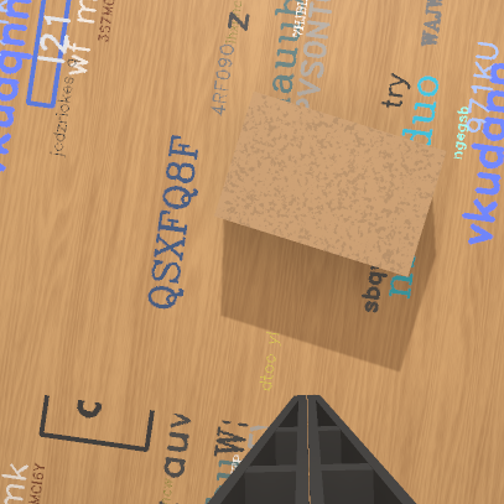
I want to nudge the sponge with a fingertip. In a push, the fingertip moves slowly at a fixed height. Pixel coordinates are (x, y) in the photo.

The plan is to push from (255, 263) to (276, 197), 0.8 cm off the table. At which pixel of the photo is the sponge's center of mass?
(328, 185)

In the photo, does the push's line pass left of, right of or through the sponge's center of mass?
Left of it

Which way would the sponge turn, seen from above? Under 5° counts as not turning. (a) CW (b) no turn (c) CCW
a
